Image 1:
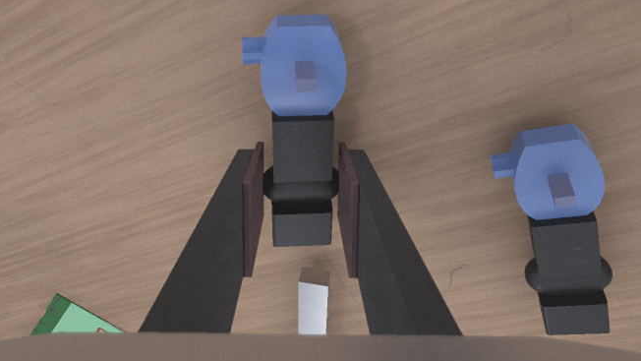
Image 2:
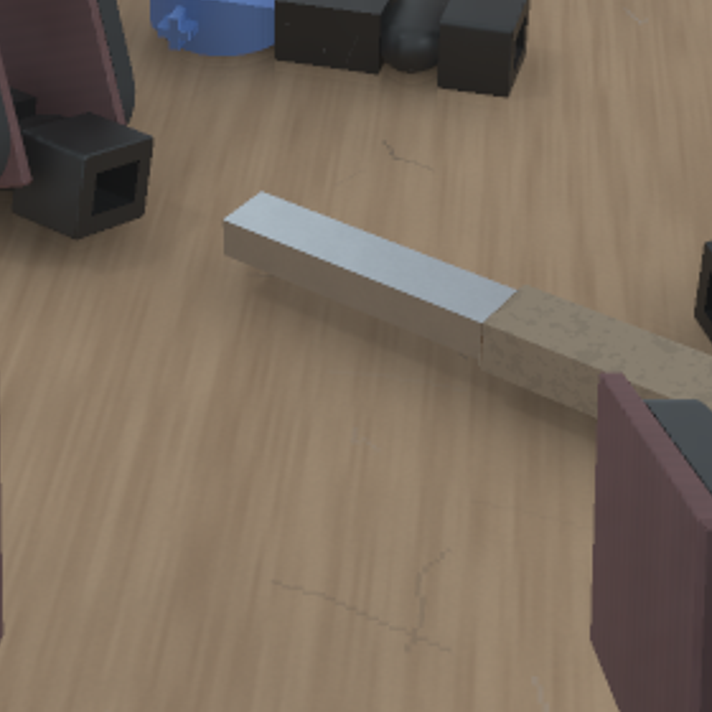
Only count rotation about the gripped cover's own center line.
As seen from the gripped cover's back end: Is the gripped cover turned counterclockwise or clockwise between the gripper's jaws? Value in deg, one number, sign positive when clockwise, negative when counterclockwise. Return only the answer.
-4
